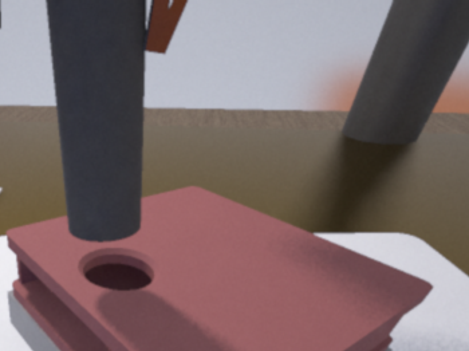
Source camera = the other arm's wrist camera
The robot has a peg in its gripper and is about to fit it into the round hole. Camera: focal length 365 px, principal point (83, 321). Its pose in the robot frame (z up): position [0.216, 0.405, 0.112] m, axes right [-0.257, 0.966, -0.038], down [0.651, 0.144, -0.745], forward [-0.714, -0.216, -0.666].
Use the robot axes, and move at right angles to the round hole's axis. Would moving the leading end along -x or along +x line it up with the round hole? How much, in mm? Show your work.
Move right ≈ 5.5 mm, along [-0.15, 0.99, -0.06]
Move farther from the camera ≈ 10.7 mm, along [-0.99, -0.16, -0.05]
x: 5.5 × -0.15 + 10.7 × -0.99 = -11.4 mm
Answer: -x, 11.4 mm

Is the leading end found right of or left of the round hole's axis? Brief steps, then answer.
Leading end at (104, 226), round hole at (119, 267)
Gap along the axis ≈ 19.0 mm
Pushed straight in, it lands at (100, 283)
Its miss has a component of 17.0 px left
Scale that way ≈ 3.11 px/mm
Offset = 17.0 / 3.11 = 5.5 mm
Answer: left

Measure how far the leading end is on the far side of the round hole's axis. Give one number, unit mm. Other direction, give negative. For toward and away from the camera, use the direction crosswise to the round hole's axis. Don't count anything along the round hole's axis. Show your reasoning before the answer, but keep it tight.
Leading end at (104, 226), round hole at (119, 267)
Gap along the axis ≈ 19.0 mm
Pushed straight in, it lands at (100, 283)
Its miss has a component of 17.7 px closer to the camera
Scale that way ≈ 1.65 px/mm
Offset = 17.7 / 1.65 = 10.7 mm
Answer: -10.7

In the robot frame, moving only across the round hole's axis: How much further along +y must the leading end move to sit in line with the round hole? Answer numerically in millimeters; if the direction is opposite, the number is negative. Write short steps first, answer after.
Move right ≈ 5.5 mm, along [-0.15, 0.99, -0.06]
Move farther from the camera ≈ 10.7 mm, along [-0.99, -0.16, -0.05]
y: 5.5 × 0.99 + 10.7 × -0.16 = 3.7 mm
Answer: 3.7

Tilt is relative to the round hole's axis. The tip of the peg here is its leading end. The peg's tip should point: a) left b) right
a

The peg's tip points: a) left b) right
b

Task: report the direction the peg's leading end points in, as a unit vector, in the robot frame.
[0.07, 0.05, -1.00]

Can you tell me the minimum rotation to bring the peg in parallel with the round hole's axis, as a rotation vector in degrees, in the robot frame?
[-6, 1, 0]
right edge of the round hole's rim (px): (155, 270)
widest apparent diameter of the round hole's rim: 72 px
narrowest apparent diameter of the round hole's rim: 37 px
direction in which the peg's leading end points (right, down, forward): [0.07, 0.79, 0.60]
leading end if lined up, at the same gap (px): (124, 212)
